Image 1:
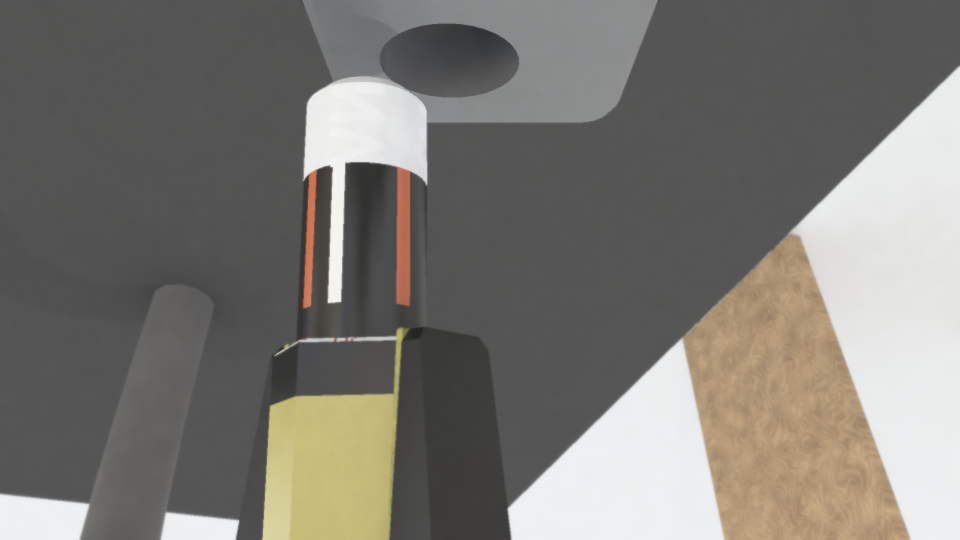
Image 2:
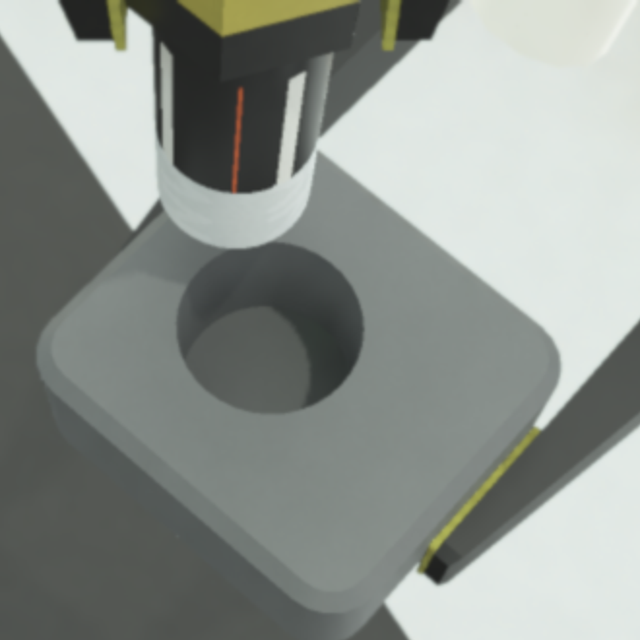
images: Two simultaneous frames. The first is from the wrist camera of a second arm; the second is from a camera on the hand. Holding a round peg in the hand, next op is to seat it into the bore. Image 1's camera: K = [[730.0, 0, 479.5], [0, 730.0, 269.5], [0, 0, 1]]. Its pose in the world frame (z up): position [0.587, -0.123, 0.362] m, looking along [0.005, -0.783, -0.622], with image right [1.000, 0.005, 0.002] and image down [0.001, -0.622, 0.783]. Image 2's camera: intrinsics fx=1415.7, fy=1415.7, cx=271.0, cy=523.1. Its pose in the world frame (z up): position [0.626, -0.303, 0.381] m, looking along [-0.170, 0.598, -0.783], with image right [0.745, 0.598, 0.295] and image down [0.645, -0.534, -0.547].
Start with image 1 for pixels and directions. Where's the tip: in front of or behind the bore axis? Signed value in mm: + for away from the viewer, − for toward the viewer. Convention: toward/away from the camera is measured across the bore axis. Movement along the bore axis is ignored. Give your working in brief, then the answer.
Image 1: tip at (367, 100), bore at (449, 63)
Image 2: tip at (233, 188), bore at (270, 326)
Let g be the gap along the axis, d the offset away from image 1's camera, and s the offset to the right in image 1
s ≈ -12.1 mm
In image 1 it looks 5.4 mm out along the axis: 0.86 g + 0.51 d + 0.03 s = 5.4
In image 2 it looks 15.0 mm out along the axis: 0.42 g - 0.65 d - 0.63 s = 15.0
Solving: g = 9.7 mm, d = -5.1 mm
So: -5.1
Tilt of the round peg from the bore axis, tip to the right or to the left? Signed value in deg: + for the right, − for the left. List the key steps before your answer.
Tip at (367, 100)
50 mm back along its center line: (360, 455)
If it were straight, that would be at (352, 455)
The difference has a component of 8.2 px to the right
At about 7.96 px/mm, that's 8.2 / 7.96 = 1.0 mm
Its back end leans asin(1.0 / 50) = 1° that way, so its tip points to the left
So: -1
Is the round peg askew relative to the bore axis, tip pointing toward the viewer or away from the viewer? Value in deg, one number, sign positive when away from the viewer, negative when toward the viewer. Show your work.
Tip at (367, 100)
50 mm back along its center line: (360, 455)
If it were straight, that would be at (352, 455)
The difference has a component of 0.5 px toward the viewer
At about 0.46 px/mm, that's 0.5 / 0.46 = 1.1 mm
Its back end leans asin(1.1 / 50) = 1° that way, so its tip points away from the viewer
So: 1
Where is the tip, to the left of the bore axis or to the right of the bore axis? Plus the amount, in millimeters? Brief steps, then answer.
Tip at (367, 100), bore at (449, 63)
Gap along the axis ≈ 9.6 mm
Pushed straight in, it lands at (370, 41)
Its miss has a component of 79.8 px to the left
Scale that way ≈ 6.58 px/mm
Offset = 79.8 / 6.58 = 12.1 mm
So: left, 12.1 mm
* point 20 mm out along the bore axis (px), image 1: (448, 183)
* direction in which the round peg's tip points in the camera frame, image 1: [-0.02, -0.96, 0.27]
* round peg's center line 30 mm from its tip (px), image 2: (244, 20)
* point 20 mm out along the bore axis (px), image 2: (275, 244)
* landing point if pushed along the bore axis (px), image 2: (232, 230)
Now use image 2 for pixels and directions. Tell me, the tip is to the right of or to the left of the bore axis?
left
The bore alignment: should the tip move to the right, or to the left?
right
